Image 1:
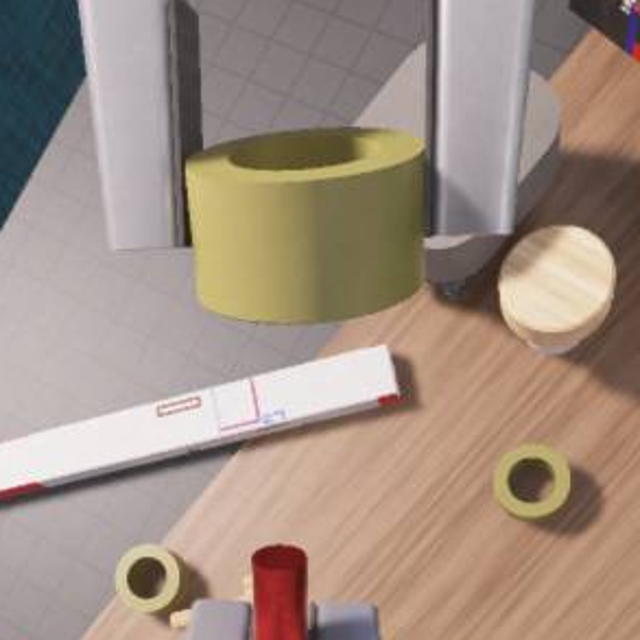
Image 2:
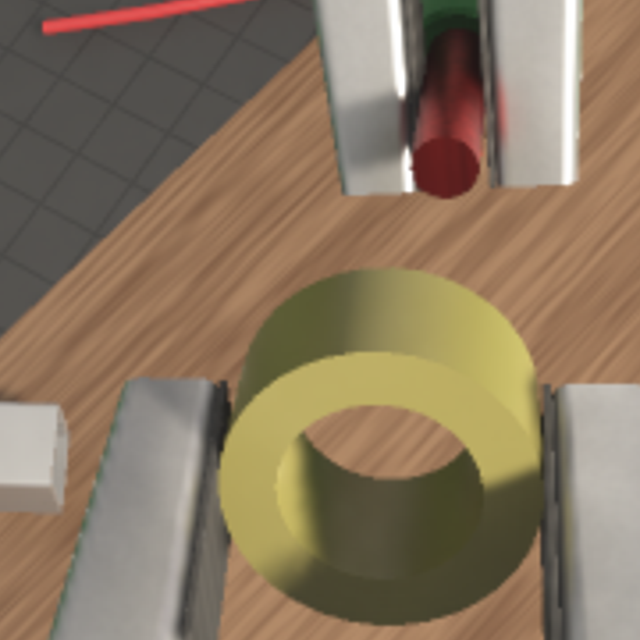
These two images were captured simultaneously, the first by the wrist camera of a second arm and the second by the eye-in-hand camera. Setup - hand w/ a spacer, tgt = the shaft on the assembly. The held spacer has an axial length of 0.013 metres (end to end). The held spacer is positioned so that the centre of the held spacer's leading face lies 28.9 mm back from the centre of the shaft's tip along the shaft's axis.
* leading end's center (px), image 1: (309, 286)
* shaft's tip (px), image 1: (279, 557)
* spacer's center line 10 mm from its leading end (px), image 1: (305, 188)
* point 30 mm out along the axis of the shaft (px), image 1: (275, 290)
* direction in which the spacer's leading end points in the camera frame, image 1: [0.10, 0.86, 0.50]
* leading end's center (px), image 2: (387, 398)
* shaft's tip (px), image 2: (444, 168)
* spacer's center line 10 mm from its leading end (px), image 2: (381, 468)
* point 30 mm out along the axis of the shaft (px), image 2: (422, 347)
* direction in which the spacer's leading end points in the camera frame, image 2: [0.15, -0.44, 0.89]
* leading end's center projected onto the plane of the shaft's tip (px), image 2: (413, 221)
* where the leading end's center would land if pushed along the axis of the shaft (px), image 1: (310, 536)

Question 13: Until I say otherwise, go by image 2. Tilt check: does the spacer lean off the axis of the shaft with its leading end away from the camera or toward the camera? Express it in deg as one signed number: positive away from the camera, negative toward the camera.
3.8

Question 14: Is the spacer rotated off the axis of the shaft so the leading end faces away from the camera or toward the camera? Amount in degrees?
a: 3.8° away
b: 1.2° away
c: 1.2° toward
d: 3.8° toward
a

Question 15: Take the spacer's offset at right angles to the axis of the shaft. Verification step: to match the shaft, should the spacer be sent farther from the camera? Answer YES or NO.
NO
